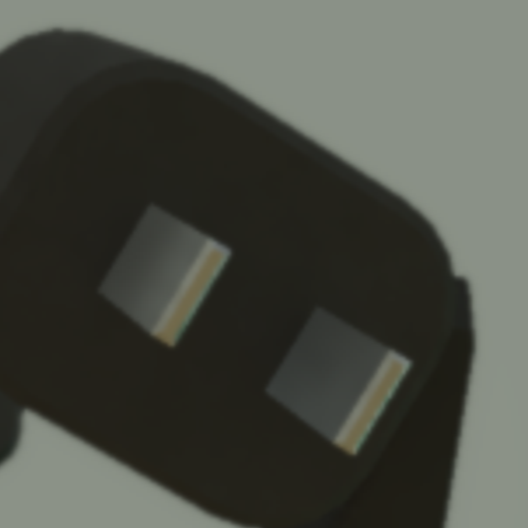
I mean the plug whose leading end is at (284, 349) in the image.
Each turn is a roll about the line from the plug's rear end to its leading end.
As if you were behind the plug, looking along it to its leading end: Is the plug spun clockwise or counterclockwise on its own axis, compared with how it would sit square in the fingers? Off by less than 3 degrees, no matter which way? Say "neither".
counterclockwise
